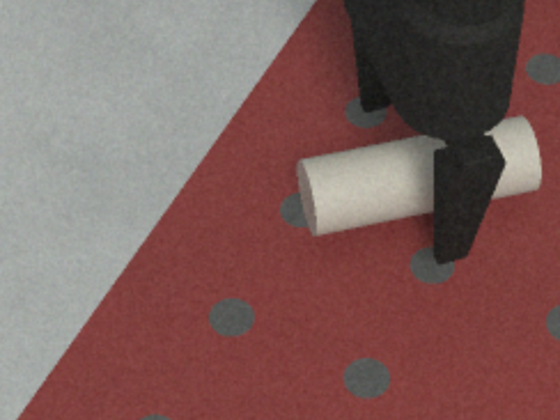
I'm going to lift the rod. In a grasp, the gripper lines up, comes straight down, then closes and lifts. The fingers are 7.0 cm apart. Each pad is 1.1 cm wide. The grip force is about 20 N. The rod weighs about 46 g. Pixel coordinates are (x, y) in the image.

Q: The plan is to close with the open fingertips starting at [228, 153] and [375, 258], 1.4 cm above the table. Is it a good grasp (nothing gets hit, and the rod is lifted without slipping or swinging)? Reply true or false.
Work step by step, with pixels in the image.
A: Way in: clear.
The fingers overlap it by 1.4 cm from their tips.
They meet a corner or a slope.
That's too steep for friction to hold.
Answer: false
